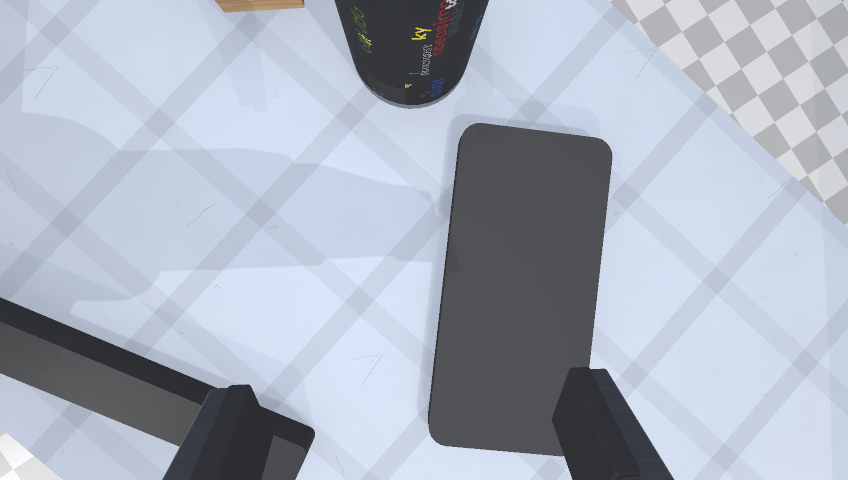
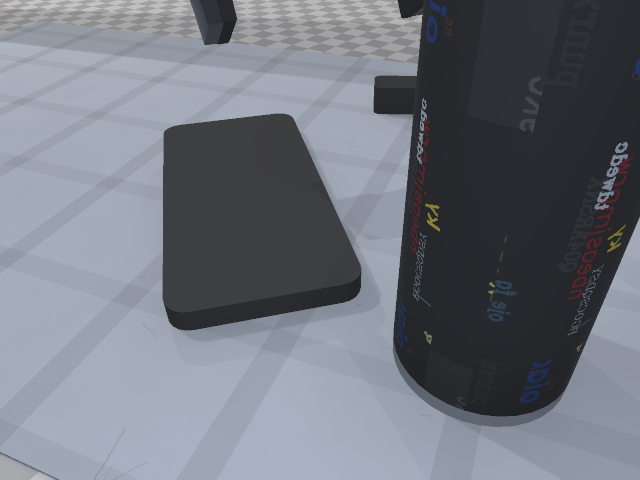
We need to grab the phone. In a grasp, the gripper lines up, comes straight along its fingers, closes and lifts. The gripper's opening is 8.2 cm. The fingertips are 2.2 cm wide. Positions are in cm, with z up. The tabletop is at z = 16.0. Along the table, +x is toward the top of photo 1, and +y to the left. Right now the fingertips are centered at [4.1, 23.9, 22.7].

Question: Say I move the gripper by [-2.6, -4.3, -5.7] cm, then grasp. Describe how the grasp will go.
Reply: It's held firmly, and lifts cleanly.

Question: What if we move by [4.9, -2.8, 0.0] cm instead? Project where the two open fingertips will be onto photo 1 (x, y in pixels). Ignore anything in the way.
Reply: [367, 230] and [656, 220]

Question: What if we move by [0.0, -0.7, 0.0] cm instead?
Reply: [289, 411] and [583, 395]

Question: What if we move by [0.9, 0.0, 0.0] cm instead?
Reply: [263, 376] and [559, 361]

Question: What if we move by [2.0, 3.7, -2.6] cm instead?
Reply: [180, 317] and [423, 306]

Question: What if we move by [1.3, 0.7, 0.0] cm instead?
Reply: [238, 361] and [535, 347]
